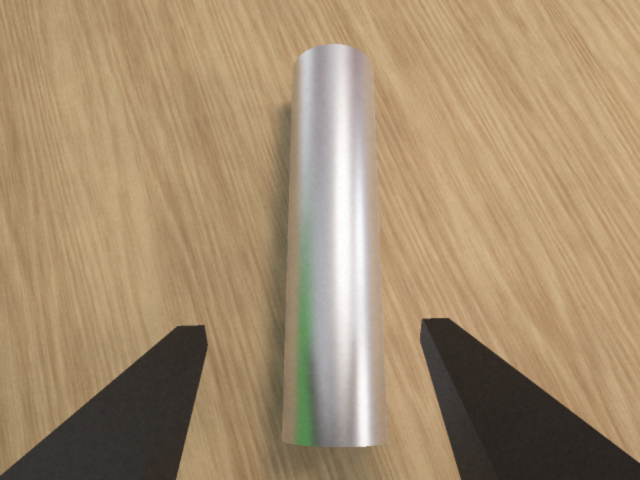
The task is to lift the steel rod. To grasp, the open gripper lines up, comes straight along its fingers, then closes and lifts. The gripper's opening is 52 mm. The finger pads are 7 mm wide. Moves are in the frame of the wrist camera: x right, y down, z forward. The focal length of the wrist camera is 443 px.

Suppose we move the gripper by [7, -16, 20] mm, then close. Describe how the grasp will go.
It slips out of the fingers as they lift.

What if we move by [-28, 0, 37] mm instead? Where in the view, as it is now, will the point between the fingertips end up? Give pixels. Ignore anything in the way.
[230, 307]
